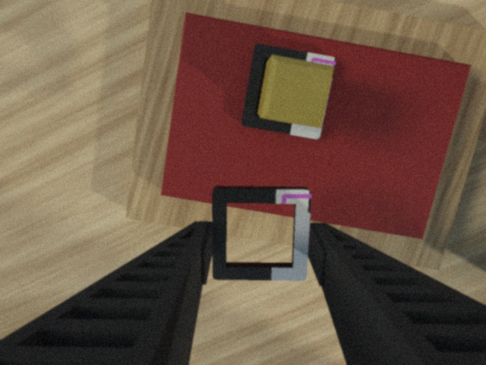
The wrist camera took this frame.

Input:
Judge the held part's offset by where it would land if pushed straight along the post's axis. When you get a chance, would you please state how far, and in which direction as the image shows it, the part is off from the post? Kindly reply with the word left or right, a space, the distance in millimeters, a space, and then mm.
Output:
left 13 mm

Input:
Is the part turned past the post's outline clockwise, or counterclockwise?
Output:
counterclockwise

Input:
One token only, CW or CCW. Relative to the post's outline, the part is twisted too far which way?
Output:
CCW

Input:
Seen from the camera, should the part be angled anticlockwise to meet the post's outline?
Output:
No

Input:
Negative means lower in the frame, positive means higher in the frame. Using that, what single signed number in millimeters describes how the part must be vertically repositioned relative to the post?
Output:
+50 mm

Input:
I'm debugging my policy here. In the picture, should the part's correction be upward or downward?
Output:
Upward
